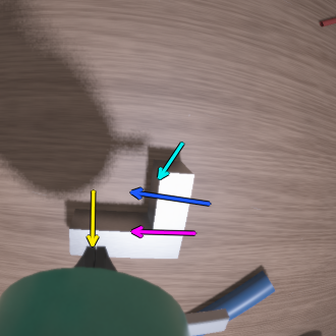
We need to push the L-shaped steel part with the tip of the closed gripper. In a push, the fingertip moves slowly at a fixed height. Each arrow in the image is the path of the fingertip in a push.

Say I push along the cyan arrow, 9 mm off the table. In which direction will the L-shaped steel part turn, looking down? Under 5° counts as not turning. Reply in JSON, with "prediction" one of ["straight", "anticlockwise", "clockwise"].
{"prediction": "straight"}

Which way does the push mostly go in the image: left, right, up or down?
down

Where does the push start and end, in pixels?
From (182, 143) to (159, 177)
